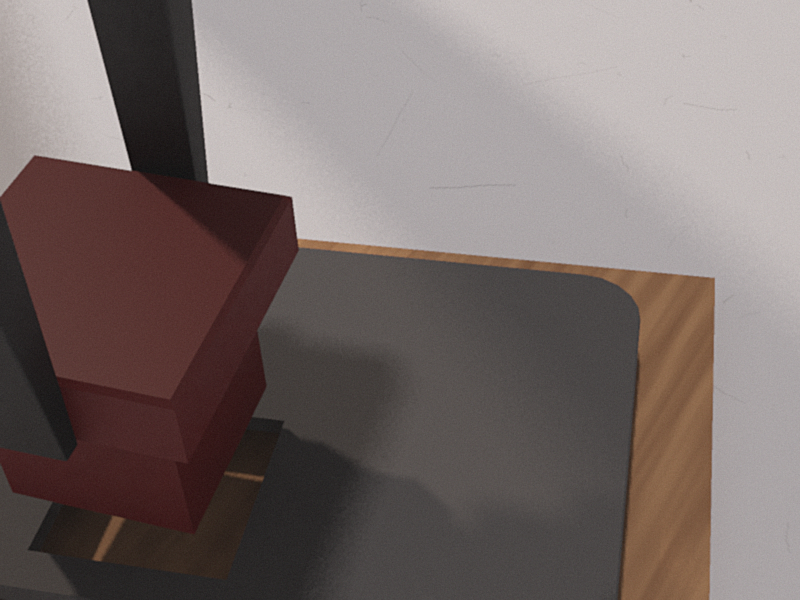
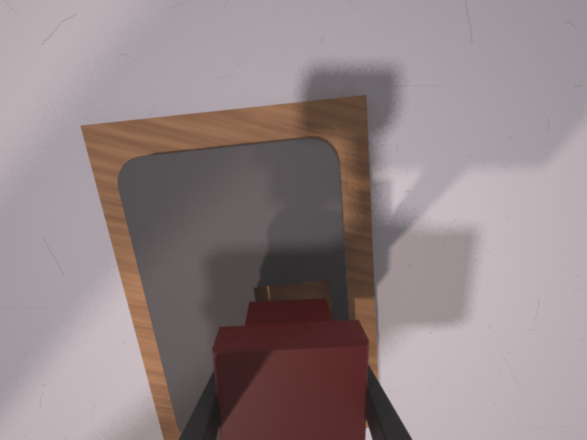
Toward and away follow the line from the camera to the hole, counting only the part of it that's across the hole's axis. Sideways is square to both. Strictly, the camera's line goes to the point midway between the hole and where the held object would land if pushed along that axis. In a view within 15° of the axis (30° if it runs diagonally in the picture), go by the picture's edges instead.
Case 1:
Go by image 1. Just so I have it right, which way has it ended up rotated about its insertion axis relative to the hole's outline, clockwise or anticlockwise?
Clockwise

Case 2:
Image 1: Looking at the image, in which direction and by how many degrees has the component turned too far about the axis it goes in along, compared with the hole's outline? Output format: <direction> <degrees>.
clockwise 5

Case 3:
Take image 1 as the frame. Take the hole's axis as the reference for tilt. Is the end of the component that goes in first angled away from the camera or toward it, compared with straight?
away

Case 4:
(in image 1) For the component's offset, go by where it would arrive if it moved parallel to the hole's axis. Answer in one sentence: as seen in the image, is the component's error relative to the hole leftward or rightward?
Its error is leftward.

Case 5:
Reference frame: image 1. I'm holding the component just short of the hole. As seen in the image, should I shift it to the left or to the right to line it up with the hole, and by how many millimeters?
To the right, 1 mm

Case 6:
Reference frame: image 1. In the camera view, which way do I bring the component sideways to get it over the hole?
To the right

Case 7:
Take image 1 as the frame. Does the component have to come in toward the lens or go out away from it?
in

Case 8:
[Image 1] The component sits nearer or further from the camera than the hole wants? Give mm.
Further, 5 mm.
